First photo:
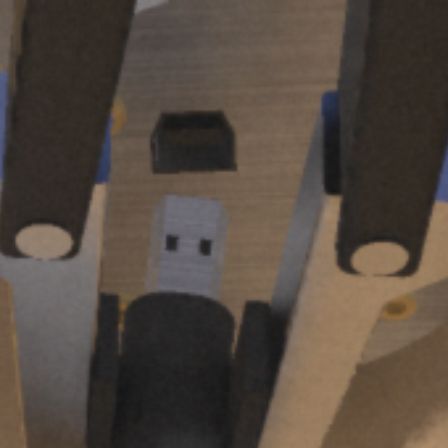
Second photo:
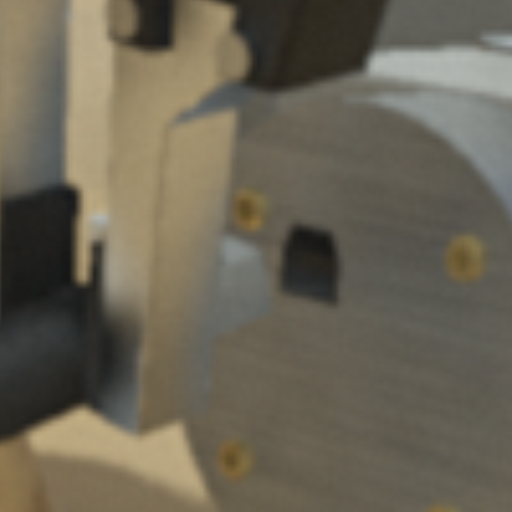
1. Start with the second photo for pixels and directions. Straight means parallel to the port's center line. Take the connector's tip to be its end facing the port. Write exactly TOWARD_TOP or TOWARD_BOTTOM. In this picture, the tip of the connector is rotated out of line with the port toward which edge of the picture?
TOWARD_TOP
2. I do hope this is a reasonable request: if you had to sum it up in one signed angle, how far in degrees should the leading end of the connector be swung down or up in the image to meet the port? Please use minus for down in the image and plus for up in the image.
-13°
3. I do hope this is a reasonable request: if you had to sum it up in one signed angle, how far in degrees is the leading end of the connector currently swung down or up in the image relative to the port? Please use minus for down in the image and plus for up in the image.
+13°
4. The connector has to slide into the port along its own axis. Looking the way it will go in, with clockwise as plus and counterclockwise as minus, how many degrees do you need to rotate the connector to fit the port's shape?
-8°
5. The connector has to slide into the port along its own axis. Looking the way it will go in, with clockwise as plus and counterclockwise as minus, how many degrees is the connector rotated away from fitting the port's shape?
+8°
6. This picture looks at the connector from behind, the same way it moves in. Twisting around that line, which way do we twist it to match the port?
Counterclockwise.
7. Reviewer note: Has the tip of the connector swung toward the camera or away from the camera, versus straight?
The tip has swung 10° toward the camera.
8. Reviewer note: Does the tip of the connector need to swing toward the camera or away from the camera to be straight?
The tip needs to swing 10° away from the camera.
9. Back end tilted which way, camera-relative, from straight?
Away from the camera.
